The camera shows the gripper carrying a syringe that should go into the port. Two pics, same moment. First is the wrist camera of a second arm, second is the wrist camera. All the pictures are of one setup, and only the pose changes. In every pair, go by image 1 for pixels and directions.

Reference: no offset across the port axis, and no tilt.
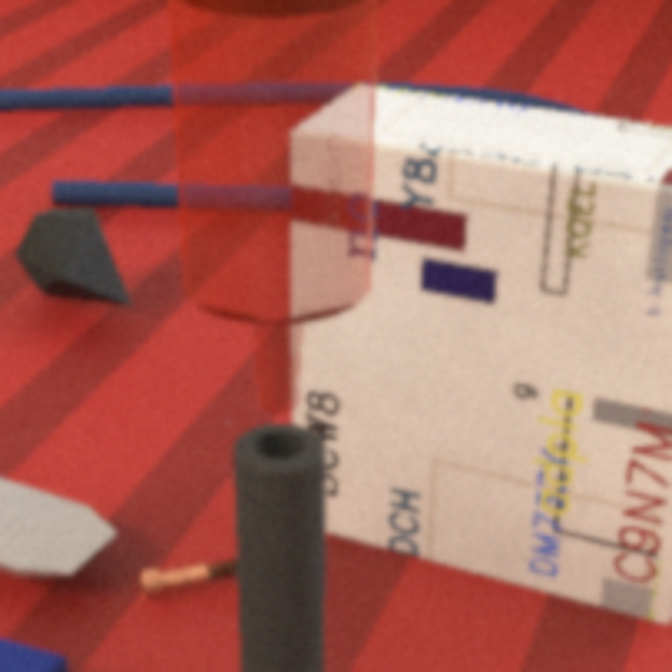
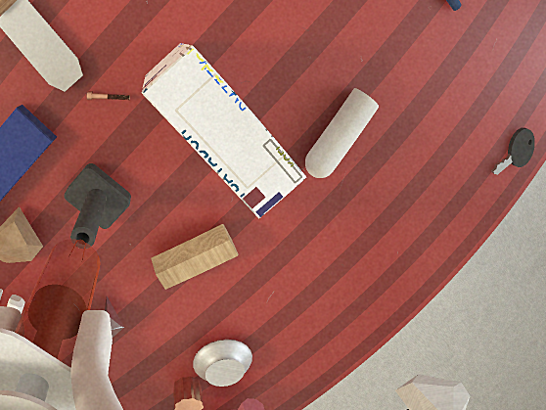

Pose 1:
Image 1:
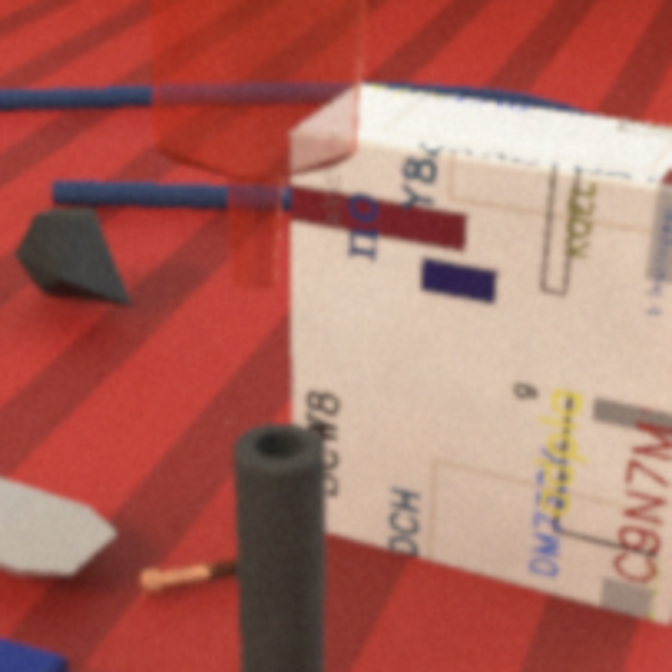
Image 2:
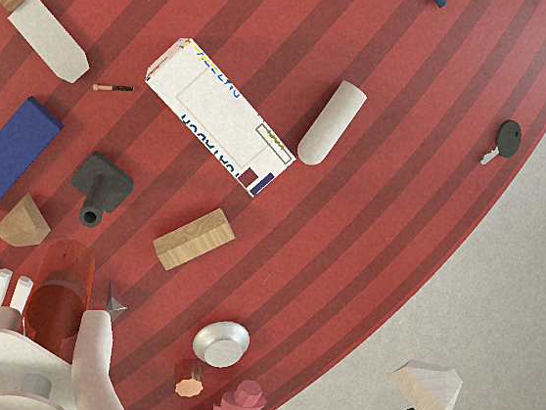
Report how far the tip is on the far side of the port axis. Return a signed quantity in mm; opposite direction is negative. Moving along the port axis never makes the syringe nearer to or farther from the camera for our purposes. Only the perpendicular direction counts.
-3.6
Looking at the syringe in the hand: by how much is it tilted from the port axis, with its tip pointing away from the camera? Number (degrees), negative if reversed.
-1
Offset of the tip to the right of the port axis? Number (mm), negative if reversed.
-2.4
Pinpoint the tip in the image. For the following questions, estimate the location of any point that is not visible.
(253, 281)
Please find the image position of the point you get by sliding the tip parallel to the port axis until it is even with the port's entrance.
(257, 463)
